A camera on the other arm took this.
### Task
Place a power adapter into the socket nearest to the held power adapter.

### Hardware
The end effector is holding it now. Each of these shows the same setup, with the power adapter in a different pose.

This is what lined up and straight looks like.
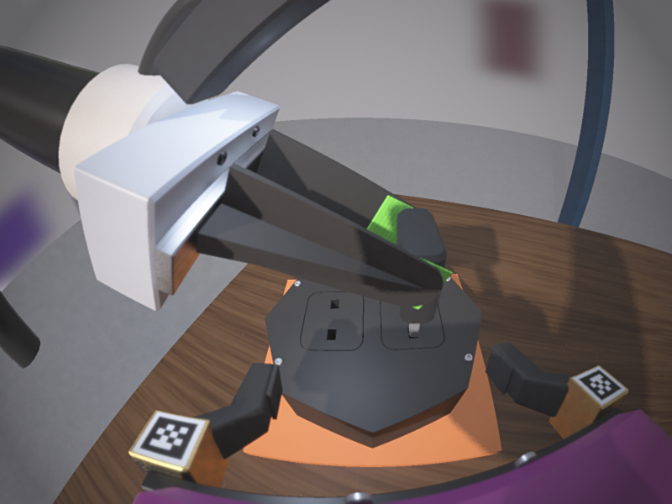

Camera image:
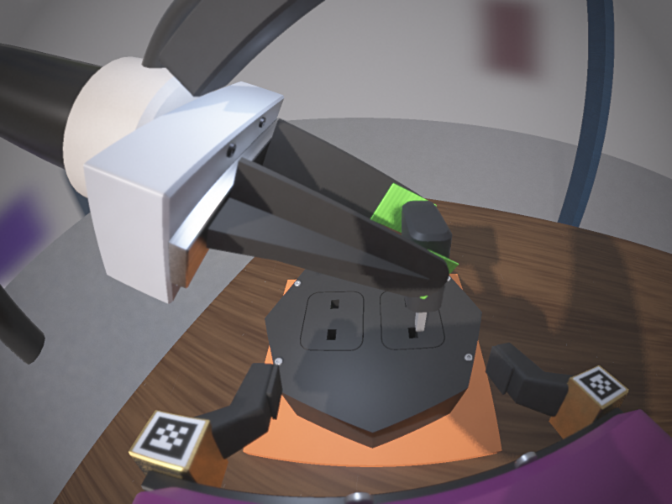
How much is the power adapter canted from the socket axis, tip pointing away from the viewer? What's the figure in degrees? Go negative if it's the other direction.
-7
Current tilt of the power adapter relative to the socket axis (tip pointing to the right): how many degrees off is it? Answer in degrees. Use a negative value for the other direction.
1
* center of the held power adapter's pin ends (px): (416, 313)
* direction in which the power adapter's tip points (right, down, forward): [0.10, 0.85, 0.51]
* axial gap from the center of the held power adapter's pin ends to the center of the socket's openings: 3 mm

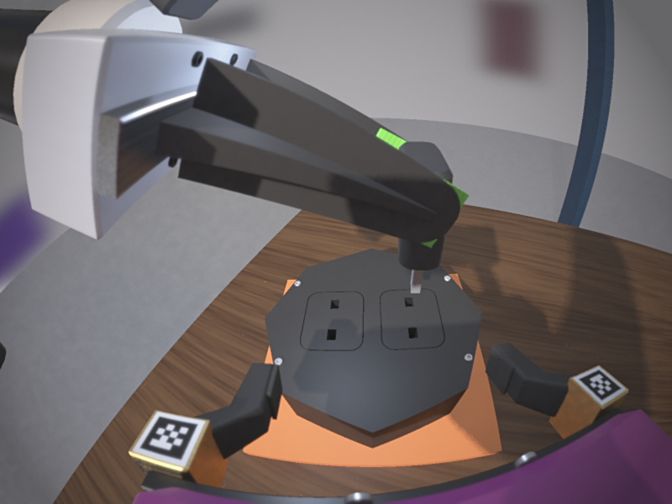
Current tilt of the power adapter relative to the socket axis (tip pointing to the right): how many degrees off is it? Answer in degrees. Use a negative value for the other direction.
-1
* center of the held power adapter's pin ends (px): (413, 272)
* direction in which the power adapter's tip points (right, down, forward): [0.10, 0.79, 0.61]
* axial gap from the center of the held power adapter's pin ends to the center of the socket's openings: 32 mm

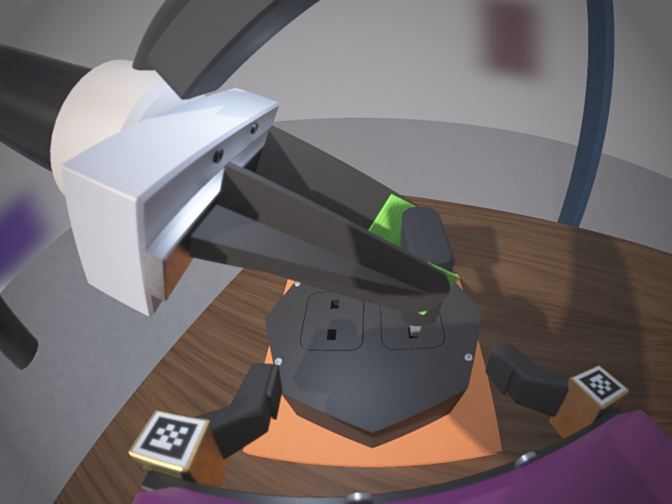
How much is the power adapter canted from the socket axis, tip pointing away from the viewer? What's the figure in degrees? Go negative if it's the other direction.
5
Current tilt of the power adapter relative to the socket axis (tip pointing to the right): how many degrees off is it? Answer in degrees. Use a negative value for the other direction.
-2
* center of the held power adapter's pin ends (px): (412, 314)
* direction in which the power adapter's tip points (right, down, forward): [0.10, 0.73, 0.68]
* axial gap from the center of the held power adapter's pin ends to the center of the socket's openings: 3 mm

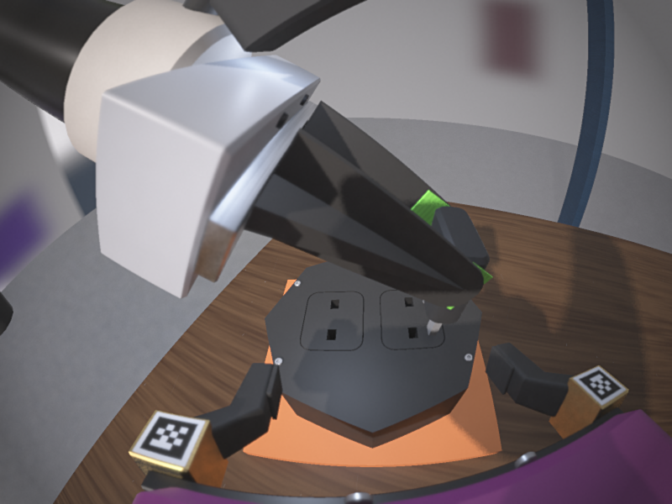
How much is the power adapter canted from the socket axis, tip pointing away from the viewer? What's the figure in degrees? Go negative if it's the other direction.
0
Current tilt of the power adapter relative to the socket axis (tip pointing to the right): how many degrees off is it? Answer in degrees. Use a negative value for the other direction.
-8
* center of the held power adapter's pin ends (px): (428, 314)
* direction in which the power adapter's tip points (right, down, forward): [-0.02, 0.76, 0.65]
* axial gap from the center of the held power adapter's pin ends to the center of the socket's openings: 2 mm

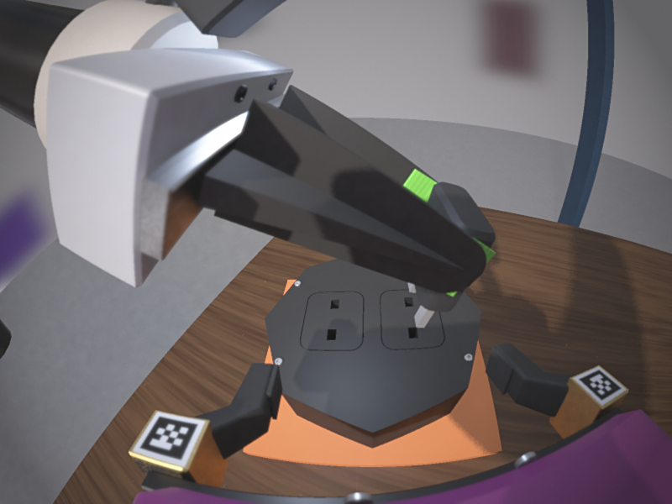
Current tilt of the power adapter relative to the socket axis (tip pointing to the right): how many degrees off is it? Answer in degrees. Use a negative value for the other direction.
-15
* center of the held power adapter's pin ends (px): (415, 304)
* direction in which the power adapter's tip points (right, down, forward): [-0.15, 0.76, 0.63]
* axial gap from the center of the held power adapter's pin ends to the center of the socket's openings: 17 mm

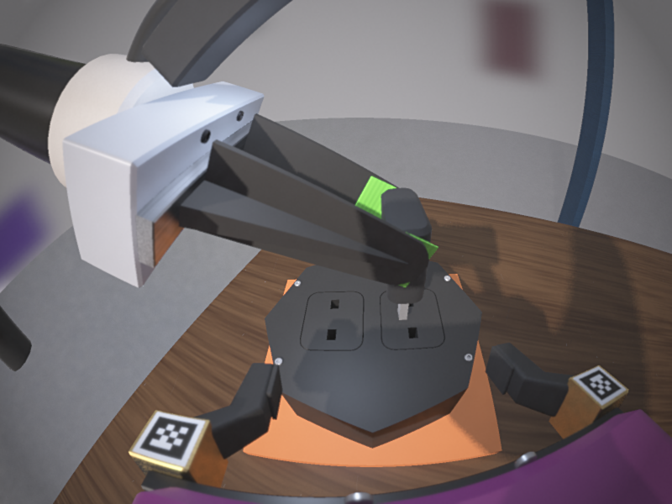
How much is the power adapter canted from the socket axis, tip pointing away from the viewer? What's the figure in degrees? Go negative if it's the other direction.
0
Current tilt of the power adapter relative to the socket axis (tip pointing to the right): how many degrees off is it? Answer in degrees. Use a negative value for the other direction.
0
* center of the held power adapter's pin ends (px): (399, 300)
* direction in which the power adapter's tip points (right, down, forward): [0.12, 0.79, 0.61]
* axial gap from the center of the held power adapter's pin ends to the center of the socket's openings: 8 mm

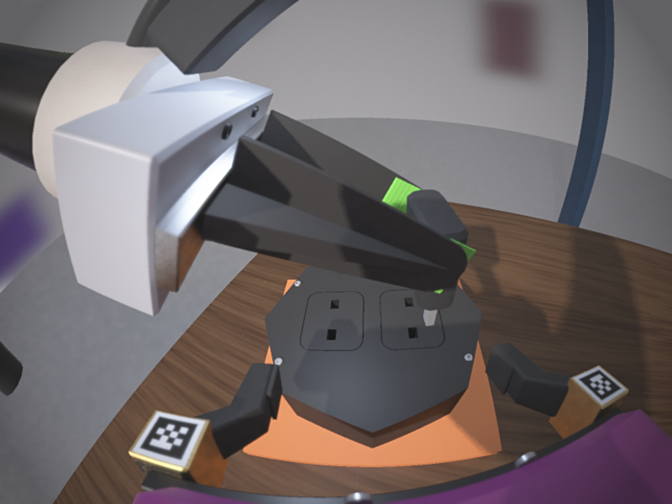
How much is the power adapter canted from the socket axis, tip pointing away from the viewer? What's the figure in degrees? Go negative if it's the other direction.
0
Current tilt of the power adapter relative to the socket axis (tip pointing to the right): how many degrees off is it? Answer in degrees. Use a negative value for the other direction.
0
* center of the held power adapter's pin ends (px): (423, 305)
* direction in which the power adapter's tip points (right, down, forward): [0.12, 0.79, 0.61]
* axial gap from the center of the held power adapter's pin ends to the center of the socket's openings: 10 mm
